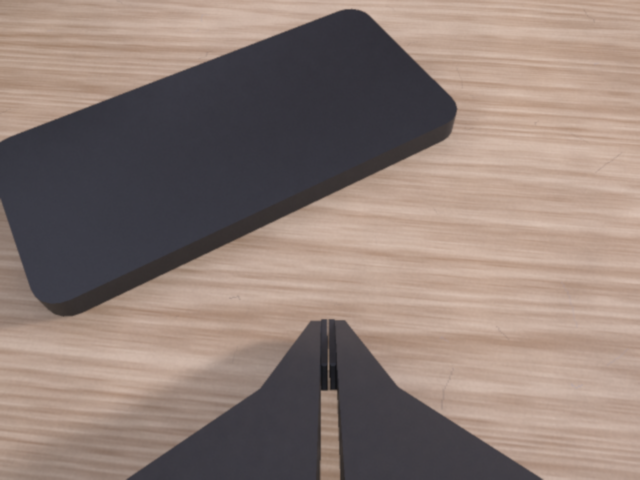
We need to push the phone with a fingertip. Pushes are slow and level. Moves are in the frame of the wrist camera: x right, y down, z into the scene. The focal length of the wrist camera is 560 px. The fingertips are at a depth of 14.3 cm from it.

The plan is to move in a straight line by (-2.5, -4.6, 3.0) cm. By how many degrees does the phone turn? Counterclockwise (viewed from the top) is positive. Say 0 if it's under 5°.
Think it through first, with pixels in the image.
The push goes from (328, 330) to (244, 165).
In the image, it goes mostly up.
The center of mass is at (230, 138).
The push's line passes through the center of mass.
Pushing up, through the center of mass, slides it with almost no turn.
Answer: 0
